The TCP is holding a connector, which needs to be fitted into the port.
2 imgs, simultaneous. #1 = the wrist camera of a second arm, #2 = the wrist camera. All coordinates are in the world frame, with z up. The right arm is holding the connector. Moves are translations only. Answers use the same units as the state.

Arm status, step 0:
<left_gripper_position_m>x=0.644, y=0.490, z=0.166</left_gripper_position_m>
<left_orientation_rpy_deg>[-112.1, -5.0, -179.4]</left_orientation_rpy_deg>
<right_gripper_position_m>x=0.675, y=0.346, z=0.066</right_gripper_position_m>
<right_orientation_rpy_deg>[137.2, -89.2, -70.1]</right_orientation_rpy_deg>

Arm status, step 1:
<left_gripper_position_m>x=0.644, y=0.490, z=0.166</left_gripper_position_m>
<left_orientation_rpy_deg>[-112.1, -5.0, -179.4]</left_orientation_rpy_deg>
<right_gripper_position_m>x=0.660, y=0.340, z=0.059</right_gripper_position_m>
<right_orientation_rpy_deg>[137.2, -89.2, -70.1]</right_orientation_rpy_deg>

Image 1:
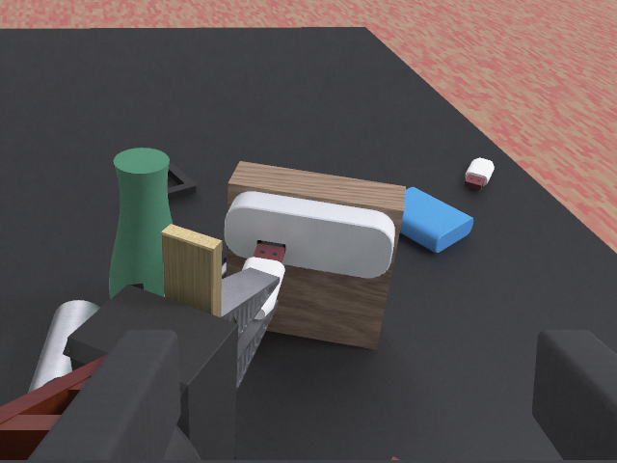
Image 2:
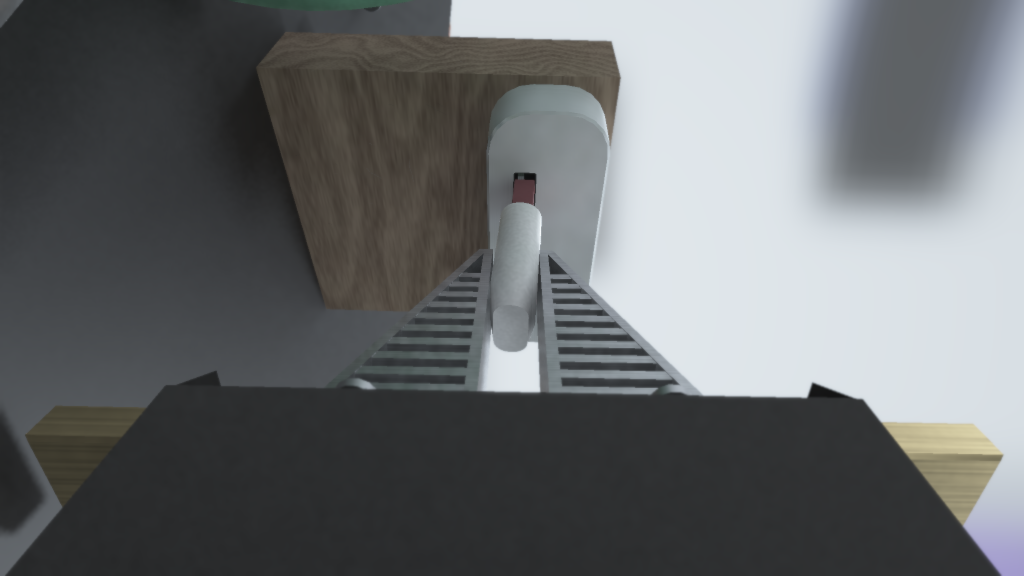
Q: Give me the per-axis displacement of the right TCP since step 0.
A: x=-0.015, y=-0.006, z=-0.007
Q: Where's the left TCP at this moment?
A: x=0.644, y=0.490, z=0.166
